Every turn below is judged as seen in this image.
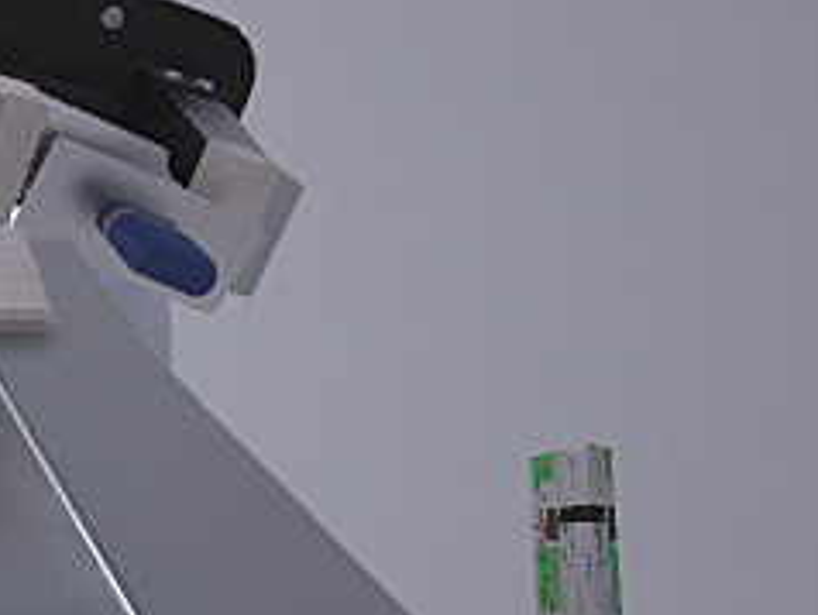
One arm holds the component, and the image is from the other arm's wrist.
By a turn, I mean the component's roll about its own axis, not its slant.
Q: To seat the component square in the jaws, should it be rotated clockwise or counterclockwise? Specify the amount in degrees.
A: Counterclockwise, 7 degrees
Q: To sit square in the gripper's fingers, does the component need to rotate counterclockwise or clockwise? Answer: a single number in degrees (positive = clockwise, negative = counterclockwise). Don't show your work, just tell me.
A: -7
